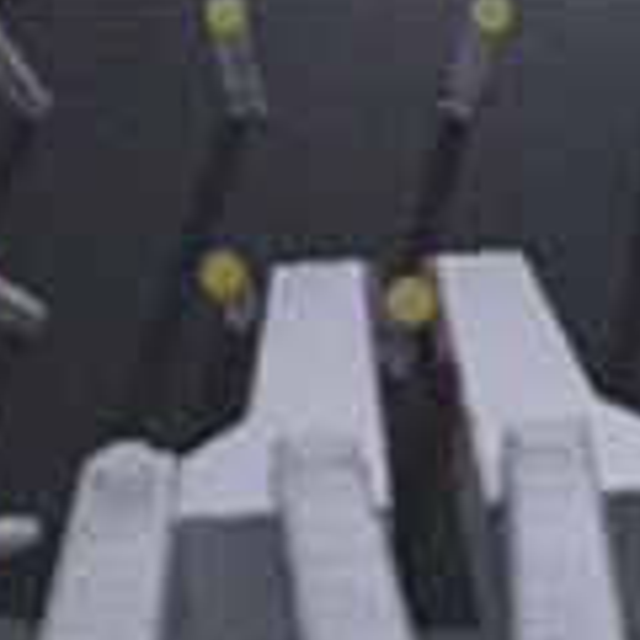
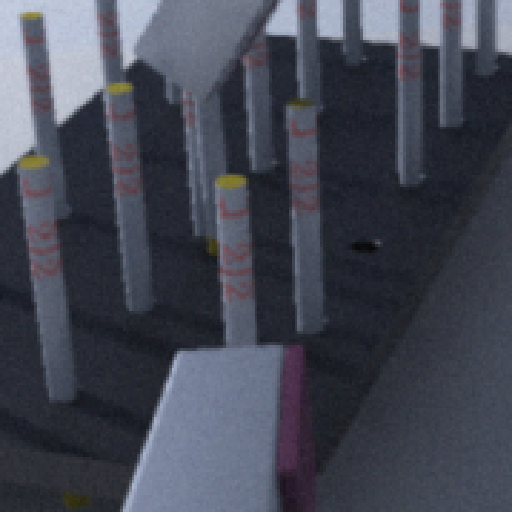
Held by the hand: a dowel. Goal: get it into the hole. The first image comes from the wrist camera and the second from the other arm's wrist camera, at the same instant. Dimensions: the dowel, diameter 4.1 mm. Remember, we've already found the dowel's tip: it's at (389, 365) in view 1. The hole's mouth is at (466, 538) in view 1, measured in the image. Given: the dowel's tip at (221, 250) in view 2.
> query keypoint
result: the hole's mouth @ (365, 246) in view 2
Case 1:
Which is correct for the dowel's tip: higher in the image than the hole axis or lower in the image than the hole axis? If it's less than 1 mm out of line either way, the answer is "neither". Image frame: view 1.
higher
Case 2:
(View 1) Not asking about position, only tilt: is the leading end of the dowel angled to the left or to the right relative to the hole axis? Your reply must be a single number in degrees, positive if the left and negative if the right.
0
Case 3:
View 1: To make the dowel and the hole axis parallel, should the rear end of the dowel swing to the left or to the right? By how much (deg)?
0°
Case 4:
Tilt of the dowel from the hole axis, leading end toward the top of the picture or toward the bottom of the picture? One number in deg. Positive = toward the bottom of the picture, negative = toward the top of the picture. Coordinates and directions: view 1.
1
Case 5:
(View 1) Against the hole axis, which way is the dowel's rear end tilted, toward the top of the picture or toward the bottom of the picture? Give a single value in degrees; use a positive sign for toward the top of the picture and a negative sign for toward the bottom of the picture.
1
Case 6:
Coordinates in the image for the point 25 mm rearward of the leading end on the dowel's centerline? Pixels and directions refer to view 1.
(397, 342)
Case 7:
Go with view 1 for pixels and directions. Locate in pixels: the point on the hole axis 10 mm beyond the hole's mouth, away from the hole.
(474, 541)
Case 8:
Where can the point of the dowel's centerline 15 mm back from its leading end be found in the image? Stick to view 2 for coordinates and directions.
(213, 167)
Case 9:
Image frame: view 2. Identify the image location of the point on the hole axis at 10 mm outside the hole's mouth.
(363, 191)
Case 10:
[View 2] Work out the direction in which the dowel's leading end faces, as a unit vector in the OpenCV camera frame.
[0.06, 0.86, 0.51]
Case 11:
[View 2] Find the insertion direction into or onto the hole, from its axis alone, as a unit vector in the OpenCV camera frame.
[0.04, 0.86, 0.51]
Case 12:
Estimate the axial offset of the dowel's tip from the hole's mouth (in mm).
1.4 mm
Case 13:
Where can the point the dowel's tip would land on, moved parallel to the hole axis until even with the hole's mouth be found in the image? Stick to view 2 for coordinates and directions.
(221, 257)
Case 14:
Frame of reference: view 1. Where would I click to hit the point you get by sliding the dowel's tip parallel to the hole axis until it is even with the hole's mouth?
(389, 366)
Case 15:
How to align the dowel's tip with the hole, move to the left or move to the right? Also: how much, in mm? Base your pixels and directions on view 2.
right, 24.4 mm
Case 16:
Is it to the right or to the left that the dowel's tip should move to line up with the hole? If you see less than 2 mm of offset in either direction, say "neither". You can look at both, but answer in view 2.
right
